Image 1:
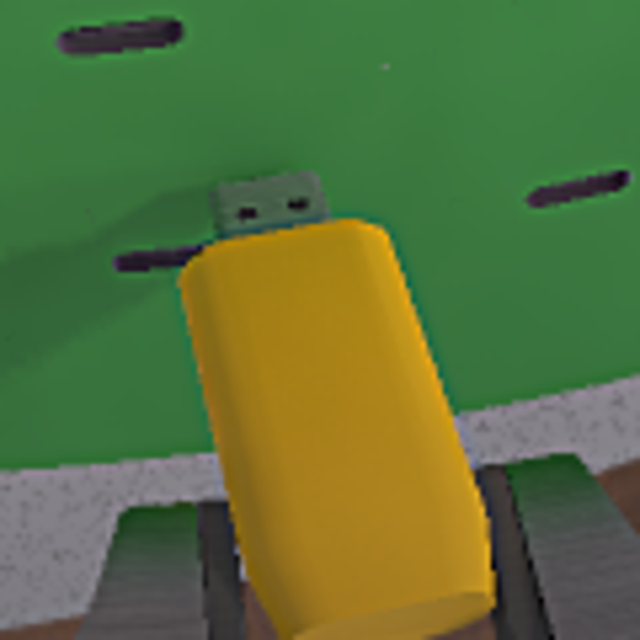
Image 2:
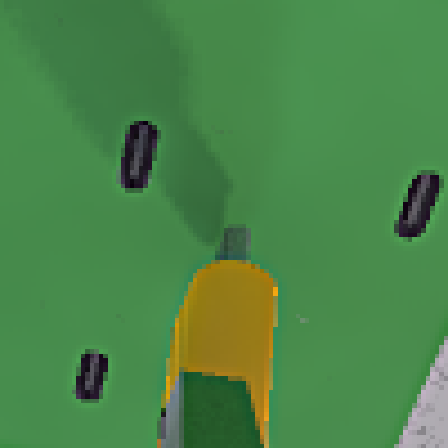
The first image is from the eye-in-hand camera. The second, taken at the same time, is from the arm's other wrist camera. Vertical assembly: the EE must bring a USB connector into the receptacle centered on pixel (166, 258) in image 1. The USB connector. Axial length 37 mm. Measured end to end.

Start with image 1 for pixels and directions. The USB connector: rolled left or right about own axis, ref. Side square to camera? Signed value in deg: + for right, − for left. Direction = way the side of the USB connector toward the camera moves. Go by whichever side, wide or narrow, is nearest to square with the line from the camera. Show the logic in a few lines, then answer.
Across its tip, its midline runs from x=207, y=195 to x=318, y=176
Square to the camera, that would run from x=208, y=199 to x=317, y=171
So it's rolled about 9° right
Final answer: 9
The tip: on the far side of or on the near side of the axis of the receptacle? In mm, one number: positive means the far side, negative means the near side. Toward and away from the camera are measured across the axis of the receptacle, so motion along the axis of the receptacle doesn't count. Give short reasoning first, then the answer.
Image 1: tip at x=263, y=185, receptacle at x=166, y=258
Image 2: tip at x=229, y=251, receptacle at x=138, y=156
Let g be the gap along the axis, d the offset away from image 1's camera, and s the offset to the right in image 1
s ≈ 7.8 mm
In image 1 it looks -4.8 mm out along the axis: 0.82 g + 0.58 d - 0.02 s = -4.8
In image 2 it looks 10.2 mm across the axis (right is positive): -1.0 d - 0.06 s = 10.2
Solving: g = 1.9 mm, d = -10.7 mm
Final answer: -10.7
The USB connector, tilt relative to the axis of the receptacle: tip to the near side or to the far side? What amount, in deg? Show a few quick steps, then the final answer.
Tip at x=263, y=185
30 mm back along its center line: x=362, y=531
If it were straight, that would be at x=317, y=540
The difference has a component of 0.7 px to the near side
At about 6.36 px/mm, that's 0.7 / 6.36 = 0.1 mm
Its rear end leans asin(0.1 / 30) = 0° that way
Final answer: 0°
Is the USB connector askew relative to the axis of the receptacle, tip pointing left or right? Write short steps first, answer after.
Tip at x=263, y=185
30 mm back along its center line: x=362, y=531
If it were straight, that would be at x=317, y=540
The difference has a component of 45.6 px right
At about 16.63 px/mm, that's 45.6 / 16.63 = 2.7 mm
Its rear end leans asin(2.7 / 30) = 5° that way, so its tip points left
Final answer: left
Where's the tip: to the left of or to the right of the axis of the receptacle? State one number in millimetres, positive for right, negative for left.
7.8
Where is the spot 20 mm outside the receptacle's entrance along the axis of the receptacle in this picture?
x=187, y=473
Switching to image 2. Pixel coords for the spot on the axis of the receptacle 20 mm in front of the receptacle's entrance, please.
x=111, y=310
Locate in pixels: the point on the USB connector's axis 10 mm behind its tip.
x=221, y=332
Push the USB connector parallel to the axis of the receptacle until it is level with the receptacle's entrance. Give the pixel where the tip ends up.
x=231, y=238
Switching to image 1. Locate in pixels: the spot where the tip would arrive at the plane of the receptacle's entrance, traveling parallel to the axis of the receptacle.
x=260, y=167
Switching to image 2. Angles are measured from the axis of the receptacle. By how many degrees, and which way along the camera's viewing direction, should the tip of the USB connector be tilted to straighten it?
5° away from the camera
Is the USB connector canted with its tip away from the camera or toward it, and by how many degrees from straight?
Tip toward the camera, 5°
